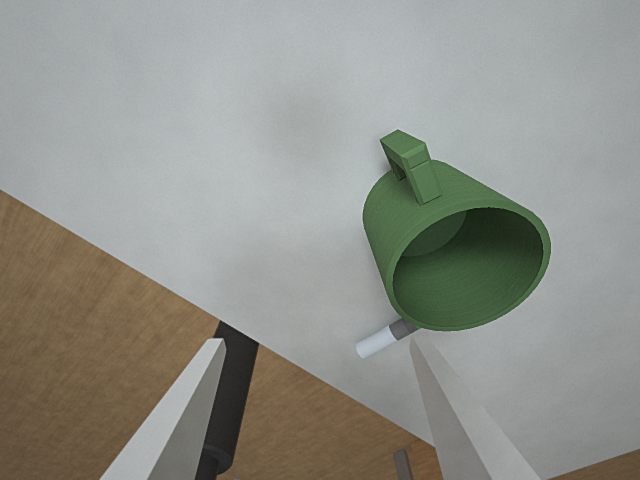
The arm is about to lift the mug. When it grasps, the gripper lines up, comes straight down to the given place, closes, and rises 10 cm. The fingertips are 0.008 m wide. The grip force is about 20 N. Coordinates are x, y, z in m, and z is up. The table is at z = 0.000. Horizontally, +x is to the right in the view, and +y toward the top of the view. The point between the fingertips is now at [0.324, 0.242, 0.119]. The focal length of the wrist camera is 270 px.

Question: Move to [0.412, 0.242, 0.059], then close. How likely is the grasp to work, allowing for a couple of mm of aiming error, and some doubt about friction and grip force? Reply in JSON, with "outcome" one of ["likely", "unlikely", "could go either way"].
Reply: {"outcome": "likely"}

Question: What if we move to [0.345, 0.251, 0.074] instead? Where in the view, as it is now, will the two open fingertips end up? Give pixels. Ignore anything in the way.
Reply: [287, 261] and [425, 259]

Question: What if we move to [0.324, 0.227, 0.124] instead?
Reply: [227, 380] and [407, 377]

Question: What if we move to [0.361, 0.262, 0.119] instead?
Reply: [318, 303] and [520, 301]
